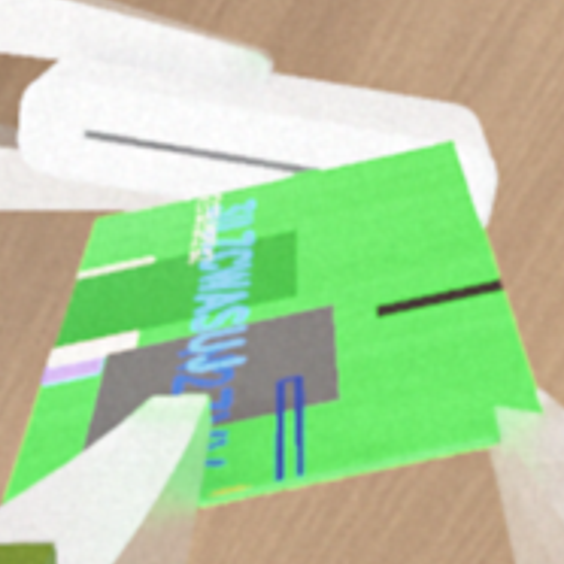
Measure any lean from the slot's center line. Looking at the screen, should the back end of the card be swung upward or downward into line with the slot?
upward
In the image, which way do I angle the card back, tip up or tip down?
Tip down
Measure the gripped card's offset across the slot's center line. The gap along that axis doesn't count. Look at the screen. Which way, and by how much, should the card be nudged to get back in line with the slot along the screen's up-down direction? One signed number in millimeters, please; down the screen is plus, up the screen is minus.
+3 mm
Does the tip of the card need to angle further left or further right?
Further right
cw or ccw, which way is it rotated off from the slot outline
ccw
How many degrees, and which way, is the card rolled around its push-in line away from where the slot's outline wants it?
22° counterclockwise.
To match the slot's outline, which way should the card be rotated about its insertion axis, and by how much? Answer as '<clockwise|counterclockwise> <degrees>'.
clockwise 22
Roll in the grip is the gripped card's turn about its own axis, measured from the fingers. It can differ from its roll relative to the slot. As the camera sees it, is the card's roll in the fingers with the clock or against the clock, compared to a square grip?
against the clock
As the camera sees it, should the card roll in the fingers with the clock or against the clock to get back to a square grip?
with the clock
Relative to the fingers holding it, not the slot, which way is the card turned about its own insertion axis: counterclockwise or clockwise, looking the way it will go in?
Counterclockwise
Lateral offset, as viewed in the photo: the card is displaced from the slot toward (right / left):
Right
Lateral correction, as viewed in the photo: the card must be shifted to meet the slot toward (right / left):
Left
